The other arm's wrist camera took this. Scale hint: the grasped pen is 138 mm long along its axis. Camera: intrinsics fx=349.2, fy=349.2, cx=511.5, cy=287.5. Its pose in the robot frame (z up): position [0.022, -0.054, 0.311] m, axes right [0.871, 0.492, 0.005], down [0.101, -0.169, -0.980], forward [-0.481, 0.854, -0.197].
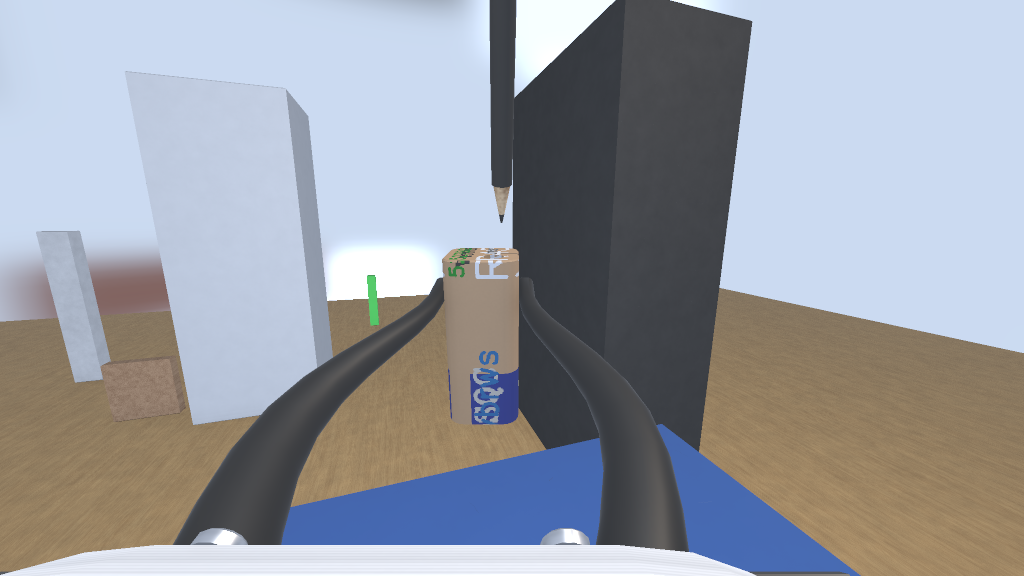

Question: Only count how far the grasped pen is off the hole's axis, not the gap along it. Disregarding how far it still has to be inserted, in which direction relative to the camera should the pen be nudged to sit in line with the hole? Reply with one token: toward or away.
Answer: toward
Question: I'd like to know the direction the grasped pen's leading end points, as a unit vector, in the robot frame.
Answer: [-0.23, 0.36, -0.90]
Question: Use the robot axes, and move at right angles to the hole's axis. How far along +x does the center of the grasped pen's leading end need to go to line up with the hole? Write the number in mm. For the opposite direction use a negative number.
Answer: 1.1
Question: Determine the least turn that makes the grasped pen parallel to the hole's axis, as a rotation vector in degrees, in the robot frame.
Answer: [-18, -12, 0]
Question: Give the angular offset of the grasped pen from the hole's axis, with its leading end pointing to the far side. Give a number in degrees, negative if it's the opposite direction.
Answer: 21
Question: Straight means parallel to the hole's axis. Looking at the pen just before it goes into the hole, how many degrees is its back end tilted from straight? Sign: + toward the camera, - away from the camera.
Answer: +21°
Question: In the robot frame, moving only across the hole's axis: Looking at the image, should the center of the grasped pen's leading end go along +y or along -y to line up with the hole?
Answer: -y
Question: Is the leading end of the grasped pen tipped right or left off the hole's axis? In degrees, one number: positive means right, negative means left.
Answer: -1
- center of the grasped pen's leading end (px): (501, 222)
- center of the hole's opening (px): (493, 256)
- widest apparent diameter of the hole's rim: 21 px
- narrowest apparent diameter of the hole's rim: 4 px
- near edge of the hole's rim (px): (493, 258)
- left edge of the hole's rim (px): (482, 256)
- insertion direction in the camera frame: [0.00, 0.96, 0.27]
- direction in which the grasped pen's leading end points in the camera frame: [-0.02, 0.80, 0.60]
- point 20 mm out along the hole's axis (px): (492, 202)
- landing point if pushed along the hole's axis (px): (501, 253)
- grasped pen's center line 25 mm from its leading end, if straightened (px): (500, 154)
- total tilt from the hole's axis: 21°
